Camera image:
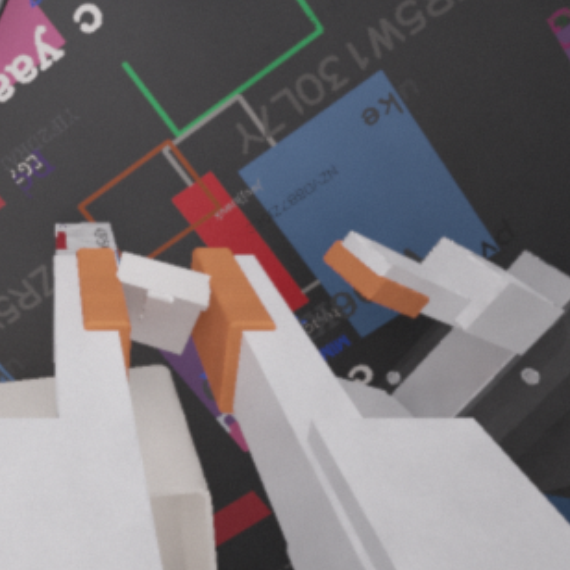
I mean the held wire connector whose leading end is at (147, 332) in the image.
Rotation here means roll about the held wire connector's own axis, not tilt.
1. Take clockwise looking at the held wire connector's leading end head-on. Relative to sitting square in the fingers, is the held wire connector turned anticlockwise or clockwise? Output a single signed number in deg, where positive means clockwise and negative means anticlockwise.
-18

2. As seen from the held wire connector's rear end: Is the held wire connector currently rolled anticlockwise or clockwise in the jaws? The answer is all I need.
Clockwise

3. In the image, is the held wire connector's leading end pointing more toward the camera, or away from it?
Away

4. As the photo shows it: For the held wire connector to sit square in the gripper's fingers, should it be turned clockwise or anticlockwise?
Anticlockwise

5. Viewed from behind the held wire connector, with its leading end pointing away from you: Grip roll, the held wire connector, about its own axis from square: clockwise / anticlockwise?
Clockwise
